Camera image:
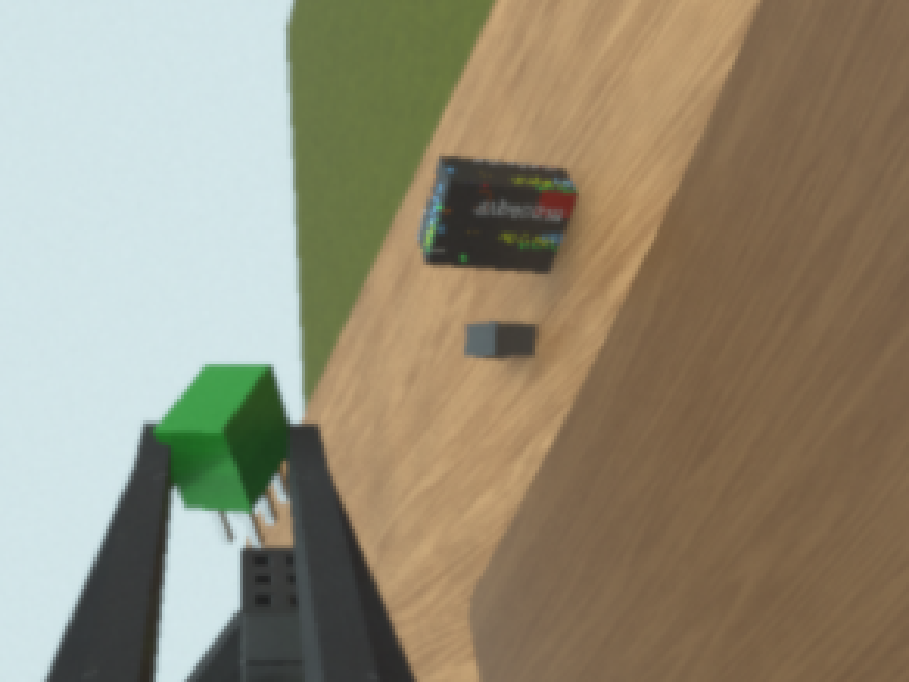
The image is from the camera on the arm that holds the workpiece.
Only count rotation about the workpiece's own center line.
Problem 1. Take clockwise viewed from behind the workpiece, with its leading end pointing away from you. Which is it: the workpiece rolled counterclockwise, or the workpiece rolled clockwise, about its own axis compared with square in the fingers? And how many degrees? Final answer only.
clockwise, 26°
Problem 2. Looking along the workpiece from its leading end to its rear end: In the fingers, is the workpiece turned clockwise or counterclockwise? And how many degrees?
counterclockwise, 26°
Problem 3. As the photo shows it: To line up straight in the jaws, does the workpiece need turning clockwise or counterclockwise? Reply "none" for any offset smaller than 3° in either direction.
counterclockwise
